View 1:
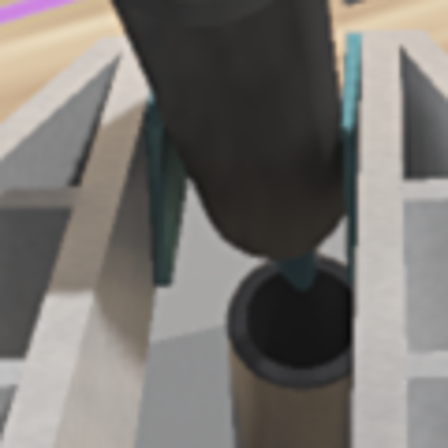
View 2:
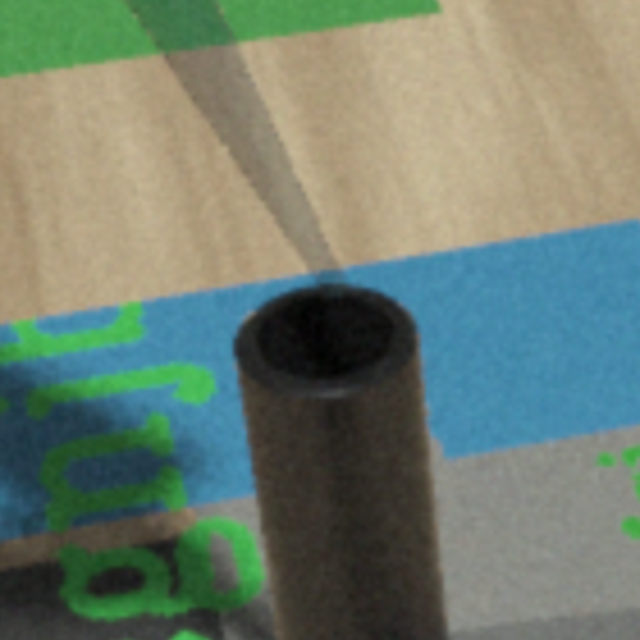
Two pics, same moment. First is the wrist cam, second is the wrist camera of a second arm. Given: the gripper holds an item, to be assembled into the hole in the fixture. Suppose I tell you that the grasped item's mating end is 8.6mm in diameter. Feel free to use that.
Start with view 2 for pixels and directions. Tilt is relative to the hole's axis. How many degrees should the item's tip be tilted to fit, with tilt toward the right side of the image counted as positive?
-20°
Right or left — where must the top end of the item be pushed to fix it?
It must be pushed to the right.
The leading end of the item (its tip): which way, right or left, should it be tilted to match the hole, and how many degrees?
Left, 20°
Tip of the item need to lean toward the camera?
No
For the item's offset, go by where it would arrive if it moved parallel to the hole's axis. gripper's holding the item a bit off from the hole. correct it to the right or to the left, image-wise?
to the left
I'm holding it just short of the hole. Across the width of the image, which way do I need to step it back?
To the left.
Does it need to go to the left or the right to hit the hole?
left
